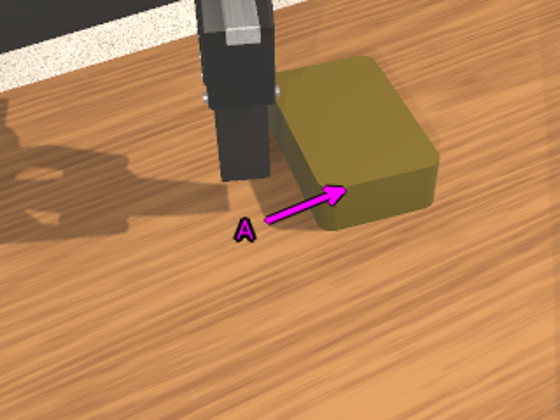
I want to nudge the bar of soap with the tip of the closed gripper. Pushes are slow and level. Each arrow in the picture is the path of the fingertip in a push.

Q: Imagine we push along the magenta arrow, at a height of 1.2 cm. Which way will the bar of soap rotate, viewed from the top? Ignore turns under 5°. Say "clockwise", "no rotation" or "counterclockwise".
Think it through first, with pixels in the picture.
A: The push goes from [268, 220] to [341, 190].
In the picture, it goes mostly right.
The center of mass is at [347, 138].
The push's line passes below the center of mass.
Pushing right, below the center of mass, turns it counterclockwise.
Answer: counterclockwise
